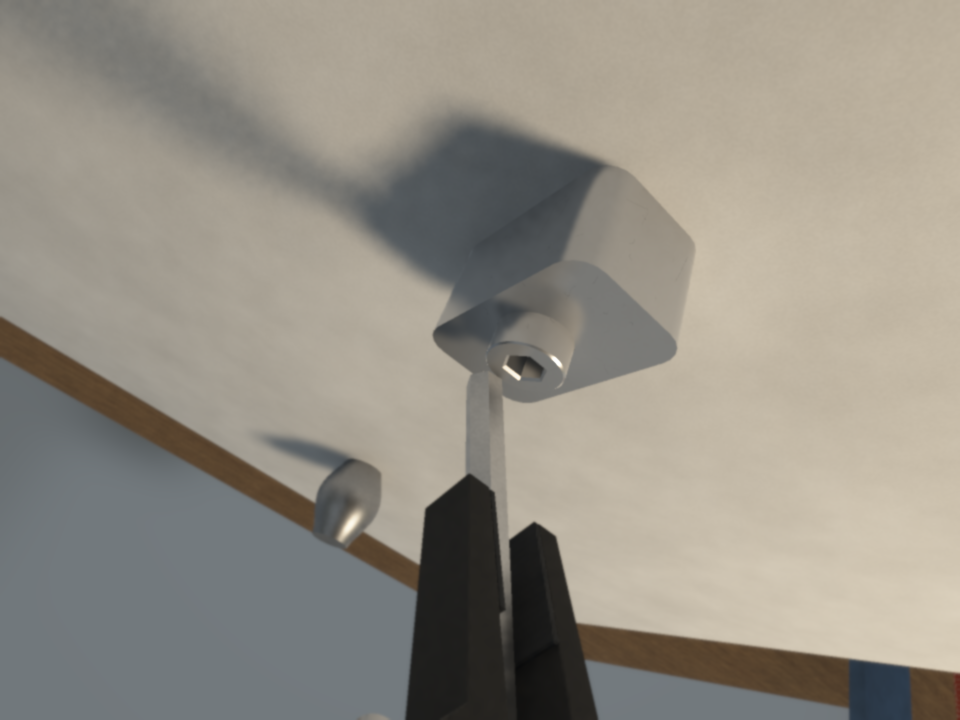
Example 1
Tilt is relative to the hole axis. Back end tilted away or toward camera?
toward
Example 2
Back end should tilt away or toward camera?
away
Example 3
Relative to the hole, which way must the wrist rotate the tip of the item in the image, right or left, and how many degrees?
Right, 17 degrees
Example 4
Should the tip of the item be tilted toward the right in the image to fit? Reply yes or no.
yes
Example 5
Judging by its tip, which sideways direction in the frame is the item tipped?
Left
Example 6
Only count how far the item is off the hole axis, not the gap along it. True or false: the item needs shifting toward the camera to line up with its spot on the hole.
True
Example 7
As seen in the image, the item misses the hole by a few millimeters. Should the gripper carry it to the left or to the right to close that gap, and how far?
To the right, 7.8 mm
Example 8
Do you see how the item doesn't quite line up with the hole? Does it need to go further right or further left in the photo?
It needs to go further right.
